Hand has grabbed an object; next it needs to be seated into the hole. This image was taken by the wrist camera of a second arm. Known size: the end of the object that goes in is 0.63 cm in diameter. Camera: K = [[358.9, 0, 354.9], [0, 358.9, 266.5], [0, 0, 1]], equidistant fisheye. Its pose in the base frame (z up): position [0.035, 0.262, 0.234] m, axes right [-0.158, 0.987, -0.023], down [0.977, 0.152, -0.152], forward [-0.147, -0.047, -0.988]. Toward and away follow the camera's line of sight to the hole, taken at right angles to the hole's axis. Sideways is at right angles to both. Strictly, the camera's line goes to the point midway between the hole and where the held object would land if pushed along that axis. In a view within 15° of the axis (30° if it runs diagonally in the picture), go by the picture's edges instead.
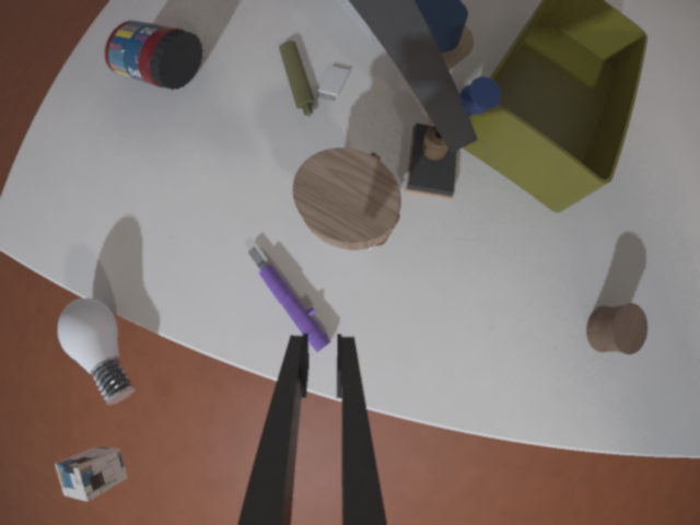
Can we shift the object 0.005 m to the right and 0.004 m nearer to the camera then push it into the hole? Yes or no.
No. Swing the object's back end 11 deg to the left and 18 deg further from the camera, pivoting on its leading end. Then make that move, and slide it straight in.

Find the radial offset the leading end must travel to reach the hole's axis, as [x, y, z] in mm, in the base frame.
[5.3, 3.8, 0.0]

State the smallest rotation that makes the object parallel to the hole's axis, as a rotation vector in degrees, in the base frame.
[7, -20, 0]

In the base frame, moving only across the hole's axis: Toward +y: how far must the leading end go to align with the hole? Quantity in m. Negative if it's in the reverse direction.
0.004
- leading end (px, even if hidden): (435, 125)
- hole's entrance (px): (440, 134)
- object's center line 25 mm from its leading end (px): (446, 118)
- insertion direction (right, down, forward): [0.02, 0.15, 0.99]
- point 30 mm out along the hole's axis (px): (449, 109)
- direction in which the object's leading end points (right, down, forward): [-0.04, -0.21, 0.98]
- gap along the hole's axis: 0.001 m
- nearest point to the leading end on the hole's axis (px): (440, 133)
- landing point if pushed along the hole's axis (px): (434, 126)
